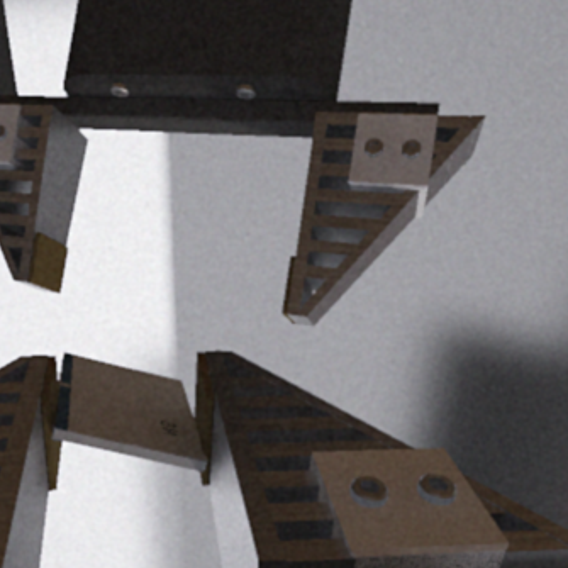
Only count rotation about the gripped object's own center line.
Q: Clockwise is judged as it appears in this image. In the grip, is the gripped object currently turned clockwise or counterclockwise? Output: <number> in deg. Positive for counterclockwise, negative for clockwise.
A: -17
